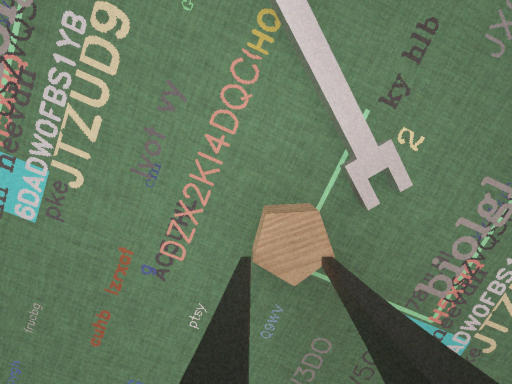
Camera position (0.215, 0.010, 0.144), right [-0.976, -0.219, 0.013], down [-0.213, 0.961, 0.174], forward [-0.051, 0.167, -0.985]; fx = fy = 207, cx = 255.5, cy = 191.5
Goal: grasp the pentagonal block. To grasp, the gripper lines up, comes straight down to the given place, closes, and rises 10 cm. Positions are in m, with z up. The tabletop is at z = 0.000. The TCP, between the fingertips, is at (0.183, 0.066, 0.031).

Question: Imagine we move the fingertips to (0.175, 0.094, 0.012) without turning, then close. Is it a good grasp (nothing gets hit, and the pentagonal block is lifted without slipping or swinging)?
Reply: No.

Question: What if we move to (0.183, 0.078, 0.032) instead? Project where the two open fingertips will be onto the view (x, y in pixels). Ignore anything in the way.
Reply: (246, 280) and (316, 280)
